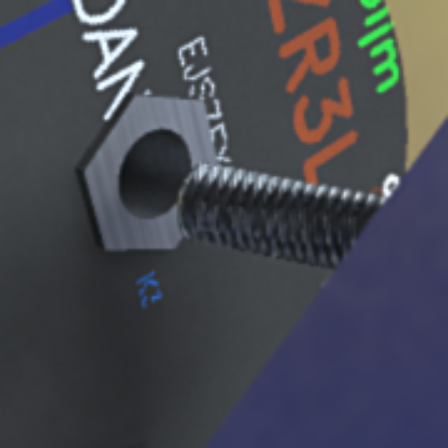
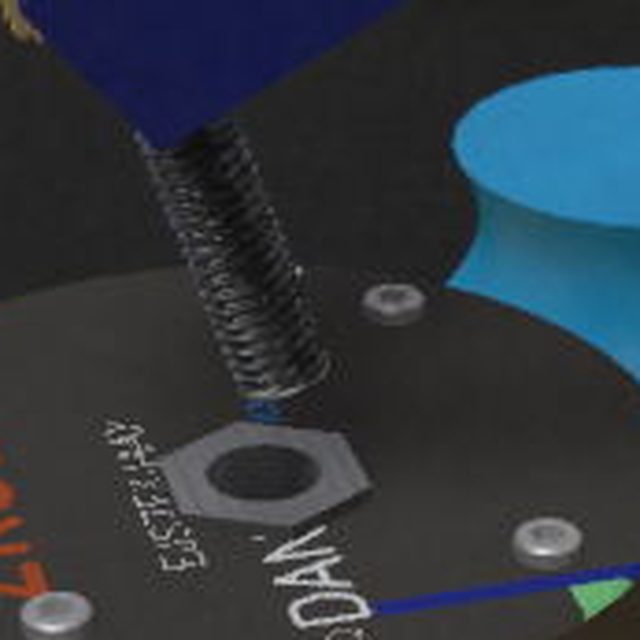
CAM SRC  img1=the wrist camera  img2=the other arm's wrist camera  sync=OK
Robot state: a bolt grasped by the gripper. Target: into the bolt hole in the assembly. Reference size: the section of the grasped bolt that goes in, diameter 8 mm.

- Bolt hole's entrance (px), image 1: (155, 174)
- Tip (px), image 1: (196, 200)
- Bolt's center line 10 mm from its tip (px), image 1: (286, 218)
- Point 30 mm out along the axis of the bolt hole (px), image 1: (365, 252)
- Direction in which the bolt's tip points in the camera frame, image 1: [-0.93, -0.16, 0.34]
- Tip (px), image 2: (286, 378)
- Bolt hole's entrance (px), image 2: (263, 472)
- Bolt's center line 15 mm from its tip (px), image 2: (221, 215)
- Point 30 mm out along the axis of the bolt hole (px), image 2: (253, 131)
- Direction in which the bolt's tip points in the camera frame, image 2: [0.31, 0.79, 0.53]
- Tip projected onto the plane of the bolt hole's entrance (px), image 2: (288, 472)
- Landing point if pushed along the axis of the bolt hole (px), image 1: (139, 179)
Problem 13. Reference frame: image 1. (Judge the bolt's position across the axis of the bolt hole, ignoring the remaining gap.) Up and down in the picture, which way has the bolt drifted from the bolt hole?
Down
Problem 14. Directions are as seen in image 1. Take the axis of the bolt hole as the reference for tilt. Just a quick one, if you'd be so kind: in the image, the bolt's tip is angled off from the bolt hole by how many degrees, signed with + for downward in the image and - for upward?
+8°
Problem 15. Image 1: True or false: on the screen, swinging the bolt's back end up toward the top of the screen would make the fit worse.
True
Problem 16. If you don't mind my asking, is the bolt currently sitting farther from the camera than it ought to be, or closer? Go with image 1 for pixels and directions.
closer
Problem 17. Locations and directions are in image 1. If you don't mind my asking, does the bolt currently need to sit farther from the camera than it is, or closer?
farther
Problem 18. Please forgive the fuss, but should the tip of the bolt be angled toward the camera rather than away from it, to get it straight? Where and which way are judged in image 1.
No
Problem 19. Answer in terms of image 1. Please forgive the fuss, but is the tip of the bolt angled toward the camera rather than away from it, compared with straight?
Yes
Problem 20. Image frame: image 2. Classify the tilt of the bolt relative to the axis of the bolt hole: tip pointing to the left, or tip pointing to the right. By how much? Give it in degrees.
18° right
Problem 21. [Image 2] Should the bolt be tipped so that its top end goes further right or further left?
right
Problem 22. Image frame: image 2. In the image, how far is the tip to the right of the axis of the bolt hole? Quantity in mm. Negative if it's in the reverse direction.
2.0
